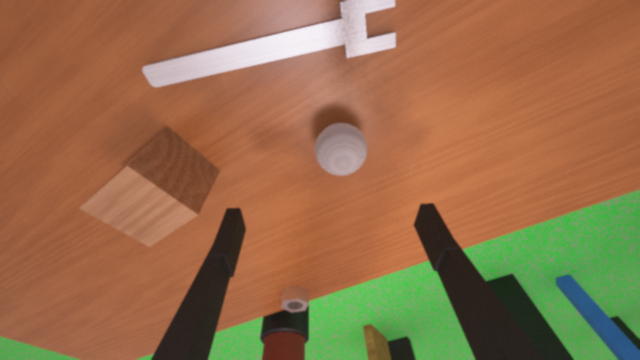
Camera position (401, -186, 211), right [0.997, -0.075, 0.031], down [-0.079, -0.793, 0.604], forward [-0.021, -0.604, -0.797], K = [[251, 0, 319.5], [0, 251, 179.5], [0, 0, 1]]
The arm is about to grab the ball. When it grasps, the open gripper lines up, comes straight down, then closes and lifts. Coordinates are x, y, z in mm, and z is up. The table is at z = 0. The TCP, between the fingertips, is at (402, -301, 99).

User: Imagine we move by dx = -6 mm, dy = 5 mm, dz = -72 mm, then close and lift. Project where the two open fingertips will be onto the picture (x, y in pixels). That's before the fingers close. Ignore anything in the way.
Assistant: (252, 153) and (381, 151)

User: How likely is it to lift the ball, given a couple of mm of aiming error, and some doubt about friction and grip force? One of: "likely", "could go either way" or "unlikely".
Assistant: likely
